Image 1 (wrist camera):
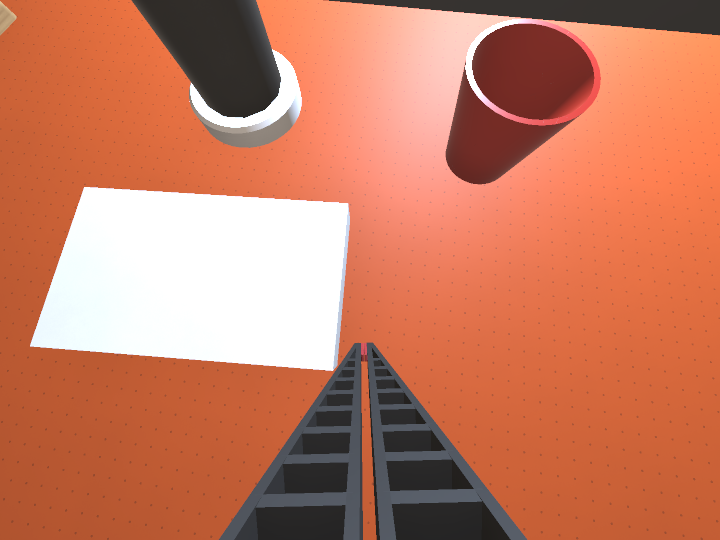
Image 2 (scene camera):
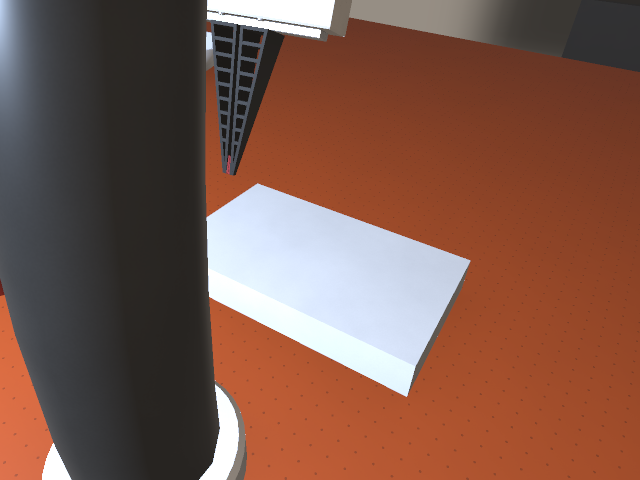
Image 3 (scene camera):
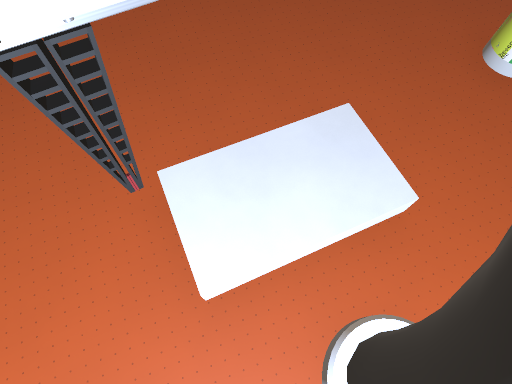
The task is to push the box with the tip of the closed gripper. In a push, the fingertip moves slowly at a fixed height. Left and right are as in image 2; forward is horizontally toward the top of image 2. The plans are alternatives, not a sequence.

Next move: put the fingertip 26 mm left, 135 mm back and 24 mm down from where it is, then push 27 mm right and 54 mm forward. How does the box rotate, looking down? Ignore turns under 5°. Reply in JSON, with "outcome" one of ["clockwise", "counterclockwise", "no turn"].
{"outcome": "clockwise"}

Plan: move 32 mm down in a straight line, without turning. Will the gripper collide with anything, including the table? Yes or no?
No

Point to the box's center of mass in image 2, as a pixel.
(317, 268)

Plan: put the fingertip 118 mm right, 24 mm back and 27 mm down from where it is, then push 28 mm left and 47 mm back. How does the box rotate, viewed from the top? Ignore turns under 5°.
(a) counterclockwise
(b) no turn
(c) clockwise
b

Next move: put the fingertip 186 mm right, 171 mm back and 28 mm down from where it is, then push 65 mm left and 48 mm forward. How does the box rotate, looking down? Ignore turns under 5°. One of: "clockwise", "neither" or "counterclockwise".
neither

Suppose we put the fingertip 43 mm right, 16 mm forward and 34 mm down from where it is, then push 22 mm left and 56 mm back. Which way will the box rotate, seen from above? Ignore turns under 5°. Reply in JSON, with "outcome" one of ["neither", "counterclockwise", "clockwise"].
{"outcome": "counterclockwise"}

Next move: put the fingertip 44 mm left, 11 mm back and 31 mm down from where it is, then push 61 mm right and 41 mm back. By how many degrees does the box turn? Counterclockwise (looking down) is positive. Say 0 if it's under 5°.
0

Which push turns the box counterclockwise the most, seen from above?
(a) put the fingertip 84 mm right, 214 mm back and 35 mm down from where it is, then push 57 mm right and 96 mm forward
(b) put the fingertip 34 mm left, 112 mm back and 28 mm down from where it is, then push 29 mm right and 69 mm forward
(a)

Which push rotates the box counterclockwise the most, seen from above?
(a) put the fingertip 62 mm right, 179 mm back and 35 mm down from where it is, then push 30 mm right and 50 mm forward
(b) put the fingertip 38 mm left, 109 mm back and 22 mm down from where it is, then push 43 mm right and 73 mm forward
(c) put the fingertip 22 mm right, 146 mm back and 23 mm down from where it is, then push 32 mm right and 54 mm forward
(a)

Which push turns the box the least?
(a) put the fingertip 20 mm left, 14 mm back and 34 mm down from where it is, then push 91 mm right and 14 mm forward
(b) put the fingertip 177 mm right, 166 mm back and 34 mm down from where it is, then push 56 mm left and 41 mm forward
(b)
